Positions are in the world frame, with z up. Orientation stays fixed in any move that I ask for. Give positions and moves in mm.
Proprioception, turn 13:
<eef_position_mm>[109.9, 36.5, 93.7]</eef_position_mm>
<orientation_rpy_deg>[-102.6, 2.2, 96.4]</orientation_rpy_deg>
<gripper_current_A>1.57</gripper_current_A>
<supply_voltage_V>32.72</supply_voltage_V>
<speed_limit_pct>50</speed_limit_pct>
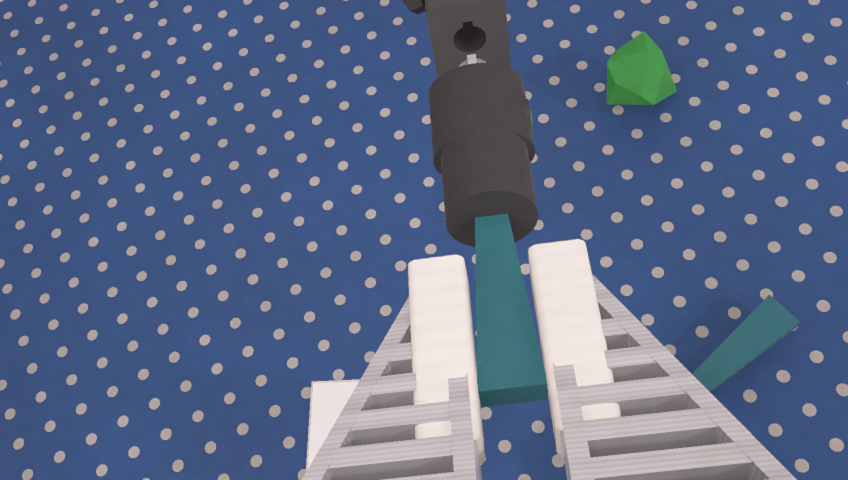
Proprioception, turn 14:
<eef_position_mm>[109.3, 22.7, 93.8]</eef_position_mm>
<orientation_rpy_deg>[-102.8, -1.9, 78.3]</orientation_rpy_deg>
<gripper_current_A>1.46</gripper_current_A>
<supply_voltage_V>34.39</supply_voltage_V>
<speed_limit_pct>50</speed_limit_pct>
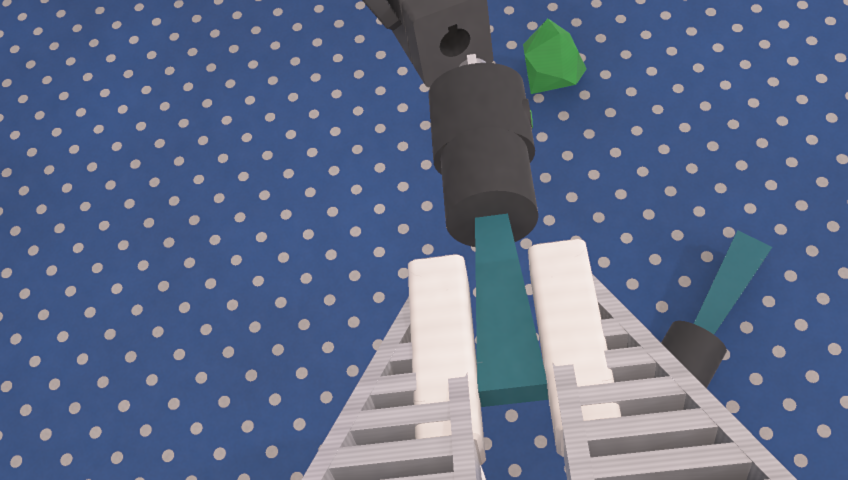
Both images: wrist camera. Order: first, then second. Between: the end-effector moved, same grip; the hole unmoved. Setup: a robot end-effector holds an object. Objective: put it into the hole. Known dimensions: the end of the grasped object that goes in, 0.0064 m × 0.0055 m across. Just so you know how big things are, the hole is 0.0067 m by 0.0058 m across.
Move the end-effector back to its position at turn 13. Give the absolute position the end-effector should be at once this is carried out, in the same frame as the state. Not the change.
[109.9, 36.5, 93.7]
